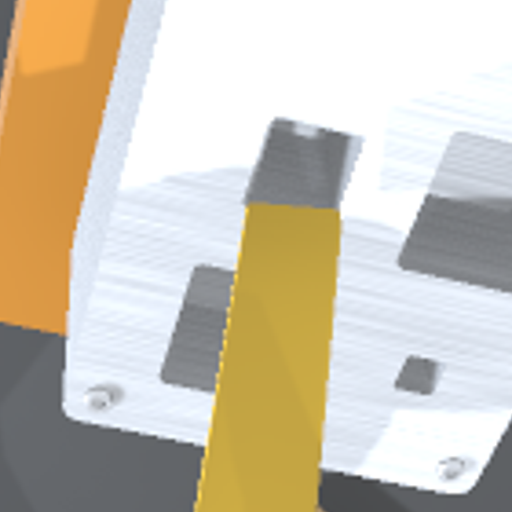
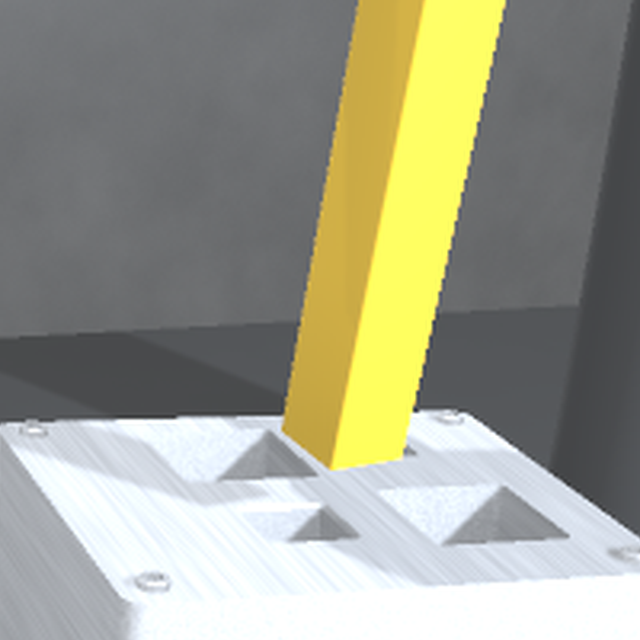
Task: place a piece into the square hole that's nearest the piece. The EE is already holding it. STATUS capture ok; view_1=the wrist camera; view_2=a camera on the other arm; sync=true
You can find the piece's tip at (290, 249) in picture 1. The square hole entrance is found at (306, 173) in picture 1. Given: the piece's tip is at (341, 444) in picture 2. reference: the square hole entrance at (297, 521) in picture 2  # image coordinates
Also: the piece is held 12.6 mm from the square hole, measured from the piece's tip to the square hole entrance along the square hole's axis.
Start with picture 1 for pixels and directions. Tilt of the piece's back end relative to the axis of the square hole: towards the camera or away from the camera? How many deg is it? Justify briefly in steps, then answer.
If it were straight, the piece would be seen about 34° from end-on
It's seen about 31° from end-on
Its back end leans 34 - 31 = 3° towards the camera, so its leading end points away from the camera
Final answer: 3° towards

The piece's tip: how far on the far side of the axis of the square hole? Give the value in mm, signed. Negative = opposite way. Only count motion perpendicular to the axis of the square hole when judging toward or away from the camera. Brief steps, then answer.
Picture 1: leading end at (290, 249), square hole at (306, 173)
Picture 2: leading end at (341, 444), square hole at (297, 521)
Let g be the gap along the axis, d the offset away from picture 1's camera, and s the offset to the right in picture 1
s ≈ -3.4 mm
In picture 1 it looks 9.5 mm out along the axis: 0.52 g + 0.86 d + 0.01 s = 9.5
In picture 2 it looks 11.9 mm out along the axis: 0.93 g + 0.27 d + 0.23 s = 11.9
Solving: g = 12.6 mm, d = 3.4 mm
Final answer: 3.4

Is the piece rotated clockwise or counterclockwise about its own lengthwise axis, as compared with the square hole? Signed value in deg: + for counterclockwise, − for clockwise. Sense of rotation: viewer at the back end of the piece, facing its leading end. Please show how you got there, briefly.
Across its leading end, its midline runs from (243, 245) to (337, 253)
Matched to the square hole, that would run from (245, 235) to (335, 262)
So it's rolled about 13° counterclockwise
Final answer: 13

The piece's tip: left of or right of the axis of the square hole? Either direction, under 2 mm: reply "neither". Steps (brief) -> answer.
Leading end at (290, 249), square hole at (306, 173)
Gap along the axis ≈ 12.6 mm
Pushed straight in, it lands at (285, 199)
Its miss has a component of 23.5 px left
Scale that way ≈ 6.99 px/mm
Offset = 23.5 / 6.99 = 3.4 mm
Final answer: Left

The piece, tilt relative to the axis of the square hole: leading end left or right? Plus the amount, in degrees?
7° right

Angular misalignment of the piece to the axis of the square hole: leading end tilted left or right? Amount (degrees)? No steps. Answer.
7° right
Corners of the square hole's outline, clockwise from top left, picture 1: (275, 119), (367, 141), (334, 224), (247, 204)
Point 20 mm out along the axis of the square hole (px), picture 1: (315, 254)
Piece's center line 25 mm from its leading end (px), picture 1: (277, 354)
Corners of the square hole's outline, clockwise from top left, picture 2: (239, 507), (321, 503), (357, 536), (272, 541)
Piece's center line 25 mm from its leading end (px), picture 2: (374, 279)
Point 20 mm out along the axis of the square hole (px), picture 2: (314, 391)
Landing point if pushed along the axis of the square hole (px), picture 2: (330, 524)
